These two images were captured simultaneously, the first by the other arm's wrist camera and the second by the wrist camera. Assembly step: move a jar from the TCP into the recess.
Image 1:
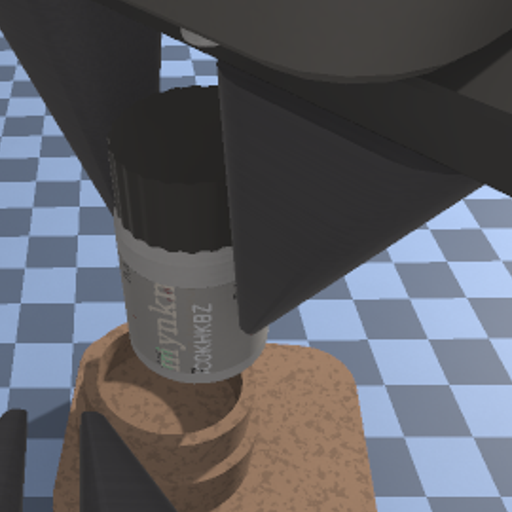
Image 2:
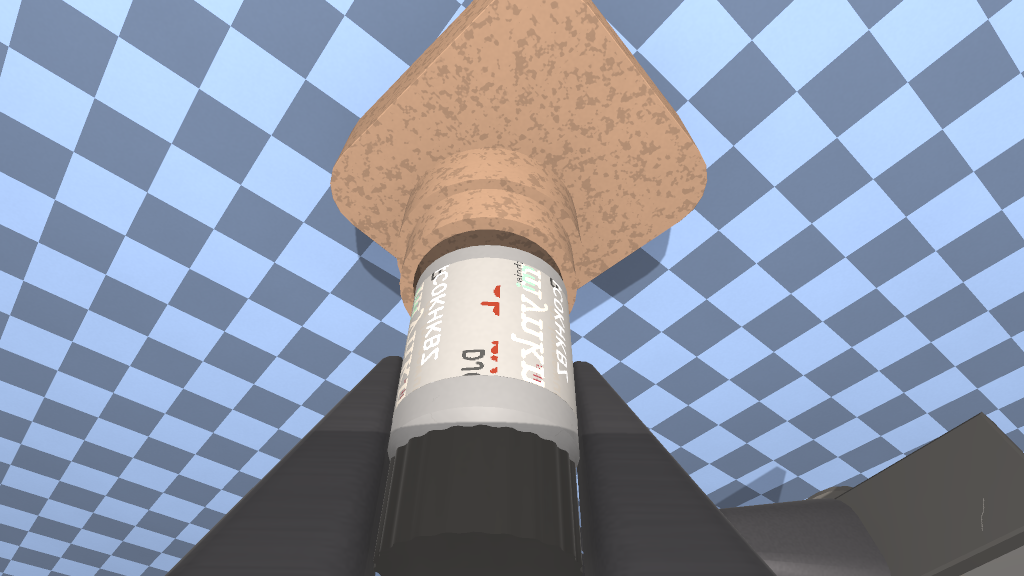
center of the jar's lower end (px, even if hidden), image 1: (197, 335)
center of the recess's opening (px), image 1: (168, 375)
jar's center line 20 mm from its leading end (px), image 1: (195, 257)
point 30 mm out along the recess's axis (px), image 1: (177, 252)
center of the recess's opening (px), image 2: (488, 292)
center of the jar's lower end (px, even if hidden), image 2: (492, 293)
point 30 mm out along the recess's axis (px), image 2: (483, 425)
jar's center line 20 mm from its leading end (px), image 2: (487, 394)
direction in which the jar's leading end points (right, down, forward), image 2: [0.01, -0.72, 0.69]
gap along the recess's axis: 7.5 mm
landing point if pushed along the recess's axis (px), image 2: (492, 266)
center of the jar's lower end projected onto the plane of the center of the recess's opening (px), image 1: (194, 362)

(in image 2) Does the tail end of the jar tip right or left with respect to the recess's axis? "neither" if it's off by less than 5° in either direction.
neither

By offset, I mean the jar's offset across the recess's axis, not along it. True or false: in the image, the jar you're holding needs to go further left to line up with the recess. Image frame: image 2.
True

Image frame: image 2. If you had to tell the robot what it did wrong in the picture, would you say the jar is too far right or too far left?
I'd say it's too far right.

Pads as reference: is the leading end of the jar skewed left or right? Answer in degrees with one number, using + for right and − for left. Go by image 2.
1

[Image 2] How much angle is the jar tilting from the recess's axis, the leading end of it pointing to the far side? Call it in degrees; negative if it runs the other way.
-7

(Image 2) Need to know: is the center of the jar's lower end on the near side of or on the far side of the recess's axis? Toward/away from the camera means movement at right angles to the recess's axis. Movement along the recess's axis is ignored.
near side

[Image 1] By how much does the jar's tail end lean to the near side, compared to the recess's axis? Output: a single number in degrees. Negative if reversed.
4

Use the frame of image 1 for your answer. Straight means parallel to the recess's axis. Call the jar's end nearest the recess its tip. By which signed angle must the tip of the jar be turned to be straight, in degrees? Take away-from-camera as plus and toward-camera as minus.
-4°

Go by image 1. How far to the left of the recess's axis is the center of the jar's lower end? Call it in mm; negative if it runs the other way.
-4.7

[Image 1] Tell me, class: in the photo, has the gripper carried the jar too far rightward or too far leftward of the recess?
It has carried it too far rightward.

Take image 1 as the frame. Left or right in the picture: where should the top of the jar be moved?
Right

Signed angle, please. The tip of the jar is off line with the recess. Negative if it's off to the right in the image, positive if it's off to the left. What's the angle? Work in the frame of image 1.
-5°
